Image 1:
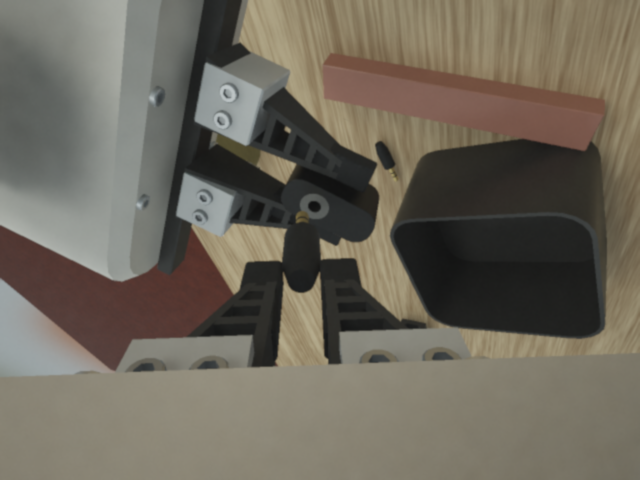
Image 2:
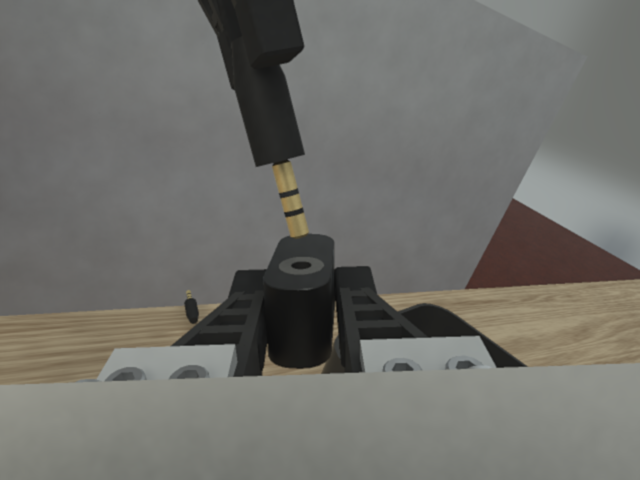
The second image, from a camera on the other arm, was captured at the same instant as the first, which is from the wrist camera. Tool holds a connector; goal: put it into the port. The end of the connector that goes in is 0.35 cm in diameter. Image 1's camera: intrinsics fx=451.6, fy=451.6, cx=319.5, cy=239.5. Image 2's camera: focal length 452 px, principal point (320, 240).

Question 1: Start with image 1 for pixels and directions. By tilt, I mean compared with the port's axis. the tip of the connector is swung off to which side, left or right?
left

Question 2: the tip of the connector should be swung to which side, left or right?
right

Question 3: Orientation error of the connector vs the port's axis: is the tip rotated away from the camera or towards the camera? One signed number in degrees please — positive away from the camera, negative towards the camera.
+13

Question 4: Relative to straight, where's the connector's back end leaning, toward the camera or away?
It's leaning toward the camera.
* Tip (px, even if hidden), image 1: (302, 216)
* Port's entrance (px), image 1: (314, 206)
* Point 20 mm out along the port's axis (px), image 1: (299, 246)
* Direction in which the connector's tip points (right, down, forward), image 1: [-0.03, -0.45, 0.89]
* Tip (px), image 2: (300, 236)
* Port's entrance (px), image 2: (301, 265)
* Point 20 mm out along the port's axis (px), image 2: (297, 160)
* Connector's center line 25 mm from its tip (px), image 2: (263, 97)
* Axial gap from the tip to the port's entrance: 7 mm
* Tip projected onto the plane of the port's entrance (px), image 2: (301, 270)
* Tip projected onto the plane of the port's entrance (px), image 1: (307, 204)
